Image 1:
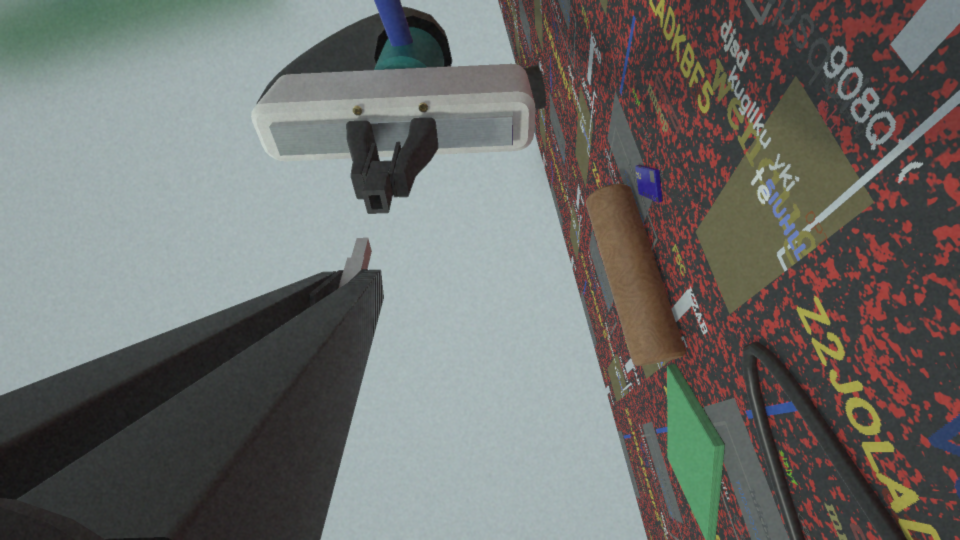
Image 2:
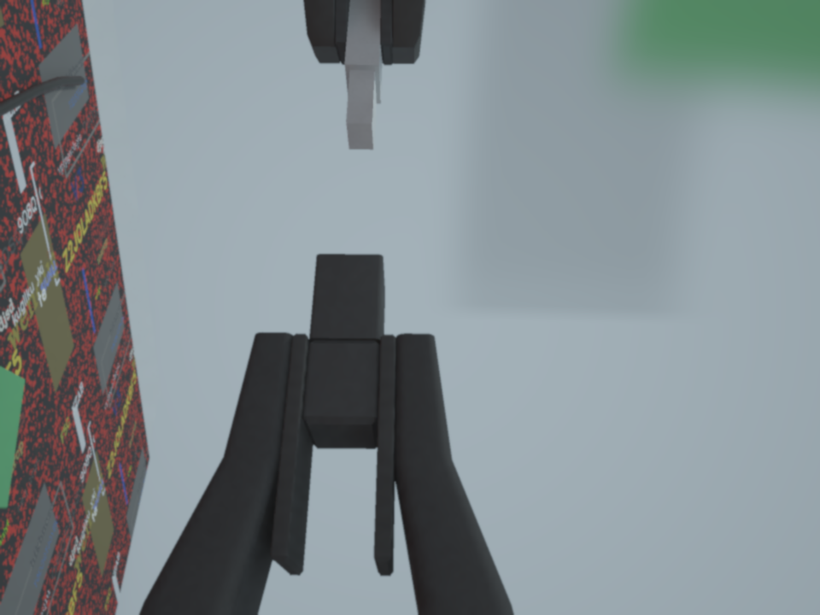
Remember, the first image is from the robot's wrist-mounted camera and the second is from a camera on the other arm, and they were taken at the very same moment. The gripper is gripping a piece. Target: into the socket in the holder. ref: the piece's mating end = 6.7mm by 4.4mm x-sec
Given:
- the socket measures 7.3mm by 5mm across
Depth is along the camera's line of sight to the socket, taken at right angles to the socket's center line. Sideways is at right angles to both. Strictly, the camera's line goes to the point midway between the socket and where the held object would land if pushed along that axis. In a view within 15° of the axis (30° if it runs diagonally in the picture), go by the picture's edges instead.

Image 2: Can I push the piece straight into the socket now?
Yes. It's lined up and straight, so guide it straight in.
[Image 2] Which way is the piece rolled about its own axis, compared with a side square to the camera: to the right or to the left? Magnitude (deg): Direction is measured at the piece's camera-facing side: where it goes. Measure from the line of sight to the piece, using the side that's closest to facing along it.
left, 6°
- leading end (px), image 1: (364, 244)
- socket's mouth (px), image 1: (375, 202)
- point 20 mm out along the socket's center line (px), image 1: (367, 231)
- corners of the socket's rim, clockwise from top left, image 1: (368, 195), (379, 194), (383, 209), (371, 209)
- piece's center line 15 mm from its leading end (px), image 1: (357, 271)
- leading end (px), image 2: (360, 136)
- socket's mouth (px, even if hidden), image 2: (352, 275)
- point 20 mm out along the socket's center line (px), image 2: (358, 172)
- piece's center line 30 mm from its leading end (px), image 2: (367, 19)
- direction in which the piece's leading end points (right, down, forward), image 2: [-0.01, 0.88, -0.48]
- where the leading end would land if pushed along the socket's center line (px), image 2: (352, 275)
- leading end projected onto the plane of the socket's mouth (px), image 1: (375, 202)
